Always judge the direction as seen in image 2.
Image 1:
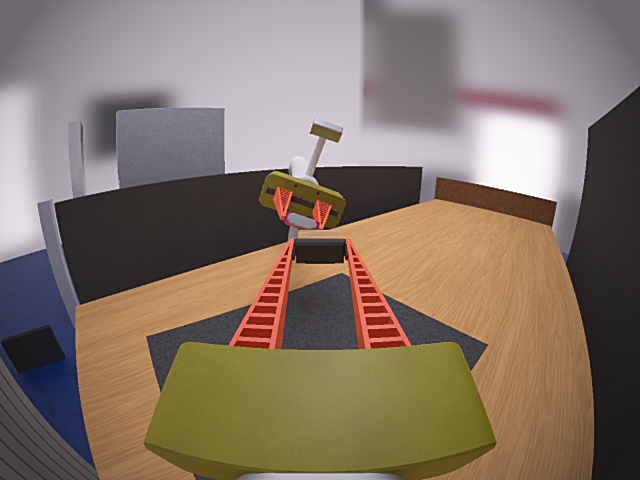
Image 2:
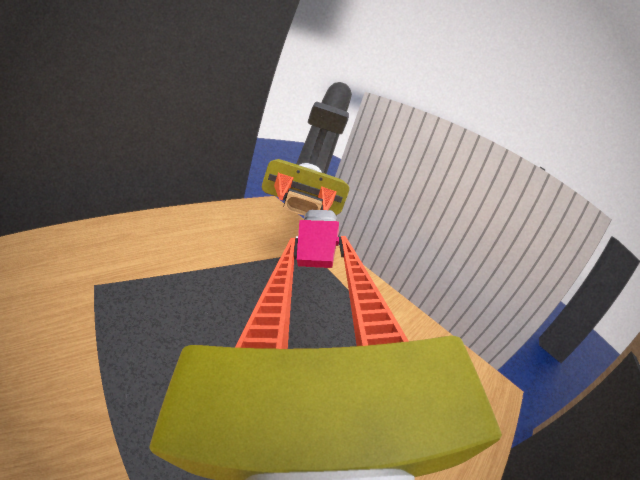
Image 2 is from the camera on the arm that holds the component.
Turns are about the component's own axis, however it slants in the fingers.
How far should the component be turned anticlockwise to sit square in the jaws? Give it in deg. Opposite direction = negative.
-1
